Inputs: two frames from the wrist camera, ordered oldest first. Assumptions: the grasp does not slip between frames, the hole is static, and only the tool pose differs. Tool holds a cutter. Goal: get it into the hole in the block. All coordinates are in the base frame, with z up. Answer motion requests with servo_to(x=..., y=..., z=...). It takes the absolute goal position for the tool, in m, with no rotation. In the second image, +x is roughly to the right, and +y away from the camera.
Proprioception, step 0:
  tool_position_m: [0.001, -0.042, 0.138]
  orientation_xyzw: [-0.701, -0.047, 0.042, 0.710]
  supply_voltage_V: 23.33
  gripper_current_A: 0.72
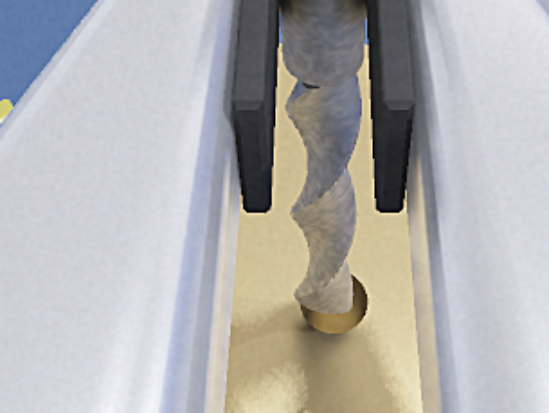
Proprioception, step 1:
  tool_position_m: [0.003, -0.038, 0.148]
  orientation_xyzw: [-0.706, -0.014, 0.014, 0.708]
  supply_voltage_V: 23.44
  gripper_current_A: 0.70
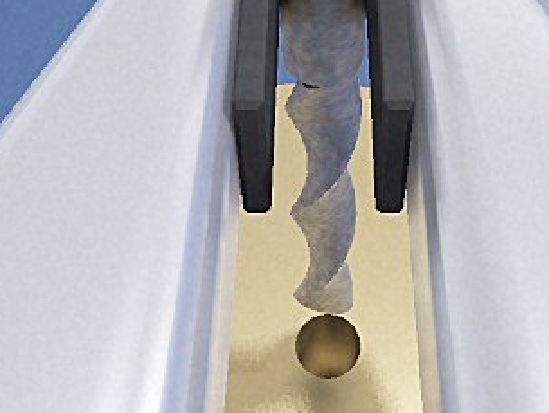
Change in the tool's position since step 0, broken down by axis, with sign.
[0.002, 0.004, 0.010]
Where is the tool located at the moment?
[0.003, -0.038, 0.148]
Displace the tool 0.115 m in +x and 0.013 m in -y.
servo_to(x=0.118, y=-0.051, z=0.148)
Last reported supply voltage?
23.44 V
